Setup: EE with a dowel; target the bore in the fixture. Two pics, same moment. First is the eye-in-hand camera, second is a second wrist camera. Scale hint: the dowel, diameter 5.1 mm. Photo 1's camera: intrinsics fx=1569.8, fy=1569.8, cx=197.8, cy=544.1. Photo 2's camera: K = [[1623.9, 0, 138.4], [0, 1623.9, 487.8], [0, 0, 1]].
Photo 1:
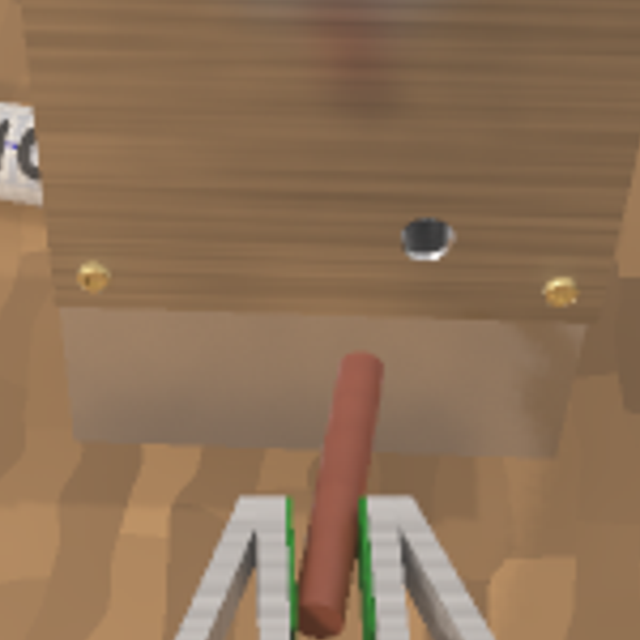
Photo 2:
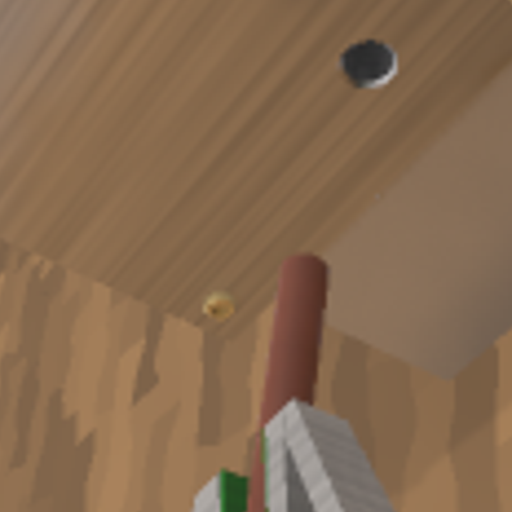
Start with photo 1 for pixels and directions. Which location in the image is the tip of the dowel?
(361, 369)
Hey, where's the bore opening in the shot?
(426, 239)
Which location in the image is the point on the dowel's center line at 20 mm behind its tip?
(339, 498)
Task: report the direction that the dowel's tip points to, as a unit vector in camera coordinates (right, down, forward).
[0.18, -0.72, 0.66]
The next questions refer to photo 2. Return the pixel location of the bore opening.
(368, 64)
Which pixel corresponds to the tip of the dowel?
(305, 269)
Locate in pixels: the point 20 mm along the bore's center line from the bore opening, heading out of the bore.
(373, 190)
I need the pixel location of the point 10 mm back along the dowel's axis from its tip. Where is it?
(295, 346)
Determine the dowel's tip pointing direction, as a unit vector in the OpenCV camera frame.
[0.15, -0.84, 0.52]
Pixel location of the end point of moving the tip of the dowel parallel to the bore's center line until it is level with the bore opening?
(303, 102)
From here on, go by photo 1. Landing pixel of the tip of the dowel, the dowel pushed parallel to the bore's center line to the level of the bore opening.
(361, 218)
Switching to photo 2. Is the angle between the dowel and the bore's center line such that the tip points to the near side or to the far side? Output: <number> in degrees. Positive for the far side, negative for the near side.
-4
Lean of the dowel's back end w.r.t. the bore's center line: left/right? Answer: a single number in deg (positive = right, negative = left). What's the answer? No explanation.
-6
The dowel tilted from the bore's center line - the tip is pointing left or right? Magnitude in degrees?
6 deg right
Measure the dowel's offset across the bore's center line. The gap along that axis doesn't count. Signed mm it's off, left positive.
7.2 mm
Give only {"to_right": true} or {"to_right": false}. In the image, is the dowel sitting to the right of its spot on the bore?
{"to_right": false}
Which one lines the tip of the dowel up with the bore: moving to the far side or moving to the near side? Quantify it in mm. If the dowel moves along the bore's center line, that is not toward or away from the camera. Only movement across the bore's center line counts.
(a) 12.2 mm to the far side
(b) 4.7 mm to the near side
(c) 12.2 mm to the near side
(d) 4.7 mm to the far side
b
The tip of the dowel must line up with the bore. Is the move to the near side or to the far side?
Near side
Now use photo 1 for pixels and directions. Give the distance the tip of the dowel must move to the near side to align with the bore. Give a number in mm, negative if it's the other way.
-3.7
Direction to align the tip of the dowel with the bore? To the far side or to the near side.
Far side
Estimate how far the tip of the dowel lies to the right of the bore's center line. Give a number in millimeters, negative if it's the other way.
-7.8
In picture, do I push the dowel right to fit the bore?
Yes
